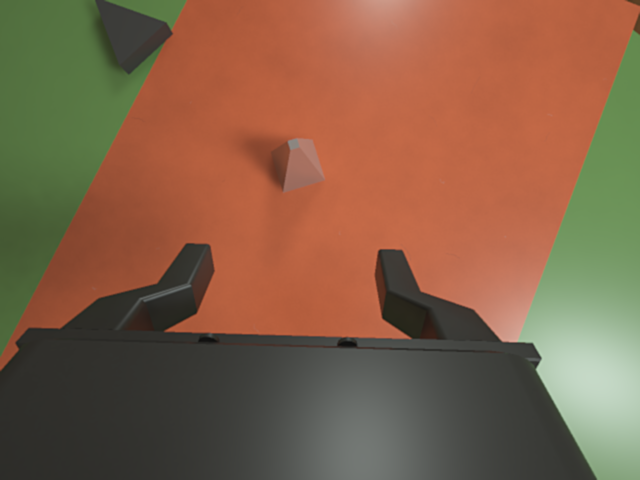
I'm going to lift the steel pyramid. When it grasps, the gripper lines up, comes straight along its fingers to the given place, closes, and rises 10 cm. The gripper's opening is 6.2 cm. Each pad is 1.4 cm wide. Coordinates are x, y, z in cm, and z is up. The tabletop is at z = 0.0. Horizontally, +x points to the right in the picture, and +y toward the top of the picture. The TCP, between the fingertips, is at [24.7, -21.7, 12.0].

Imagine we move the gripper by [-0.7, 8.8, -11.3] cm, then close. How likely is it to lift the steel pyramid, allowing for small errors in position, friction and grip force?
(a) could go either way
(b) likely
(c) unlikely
a

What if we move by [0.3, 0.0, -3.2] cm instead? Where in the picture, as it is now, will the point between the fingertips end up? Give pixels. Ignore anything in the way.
[304, 264]

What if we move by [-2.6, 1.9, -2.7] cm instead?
[242, 222]

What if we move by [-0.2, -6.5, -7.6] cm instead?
[299, 383]

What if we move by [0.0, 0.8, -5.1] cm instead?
[301, 251]
